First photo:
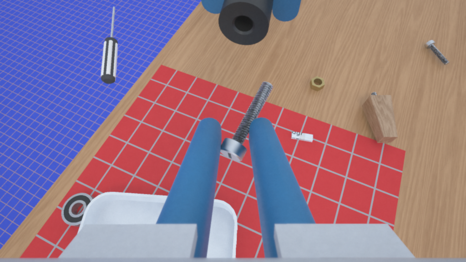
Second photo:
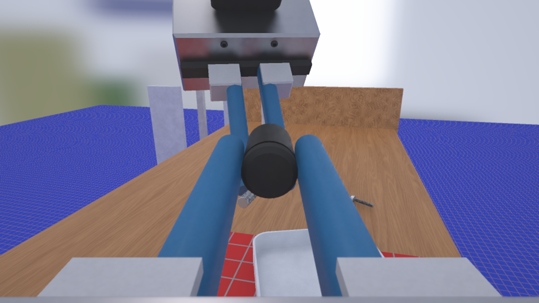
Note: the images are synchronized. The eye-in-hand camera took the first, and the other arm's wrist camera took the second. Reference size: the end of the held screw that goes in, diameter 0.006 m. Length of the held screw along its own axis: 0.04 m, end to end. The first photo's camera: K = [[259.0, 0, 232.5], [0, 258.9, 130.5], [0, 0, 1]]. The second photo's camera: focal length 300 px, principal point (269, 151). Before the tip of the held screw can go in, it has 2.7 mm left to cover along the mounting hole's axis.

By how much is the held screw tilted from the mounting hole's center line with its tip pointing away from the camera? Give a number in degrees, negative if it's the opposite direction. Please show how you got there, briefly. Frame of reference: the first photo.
If it were straight, the held screw would be seen about 51° from end-on
It's seen about 60° from end-on
Its rear end leans 60 - 51 = 9° away from the camera, so its tip points toward the camera
Final answer: -9

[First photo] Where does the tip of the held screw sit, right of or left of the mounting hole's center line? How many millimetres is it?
15.5 mm right

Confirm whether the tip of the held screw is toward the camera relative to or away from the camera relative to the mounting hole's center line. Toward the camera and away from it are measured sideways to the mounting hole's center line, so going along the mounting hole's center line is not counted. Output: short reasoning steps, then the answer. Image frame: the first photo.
The first photo: tip at (267, 85), mounting hole at (243, 25)
The second photo: tip at (242, 202), mounting hole at (269, 145)
Let g be the gap along the axis, d the offset away from the first photo's camera, and s the offset to the right in the first photo
s ≈ 15.5 mm
In the first photo it looks 23.1 mm out along the axis: 0.64 g + 0.76 d - 0.08 s = 23.1
In the second photo it looks -28.4 mm out along the axis: 0.32 g - 0.95 d - 0.07 s = -28.4
Solving: g = 2.8 mm, d = 29.7 mm
Final answer: Away

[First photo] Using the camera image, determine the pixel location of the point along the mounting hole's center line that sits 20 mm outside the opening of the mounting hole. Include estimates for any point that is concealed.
(233, 62)

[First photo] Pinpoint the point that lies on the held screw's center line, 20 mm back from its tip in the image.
(249, 118)

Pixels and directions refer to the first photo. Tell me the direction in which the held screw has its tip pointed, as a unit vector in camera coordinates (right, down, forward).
[0.46, -0.83, 0.31]

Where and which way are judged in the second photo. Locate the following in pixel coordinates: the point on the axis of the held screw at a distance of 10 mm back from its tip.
(249, 195)

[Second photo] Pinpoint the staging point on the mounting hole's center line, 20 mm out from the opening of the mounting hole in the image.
(269, 132)

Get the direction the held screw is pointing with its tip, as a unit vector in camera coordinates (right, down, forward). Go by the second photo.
[-0.29, 0.20, -0.94]

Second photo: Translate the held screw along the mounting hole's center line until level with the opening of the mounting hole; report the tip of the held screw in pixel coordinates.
(242, 205)

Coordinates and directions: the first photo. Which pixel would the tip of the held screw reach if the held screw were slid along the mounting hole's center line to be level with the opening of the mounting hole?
(268, 80)
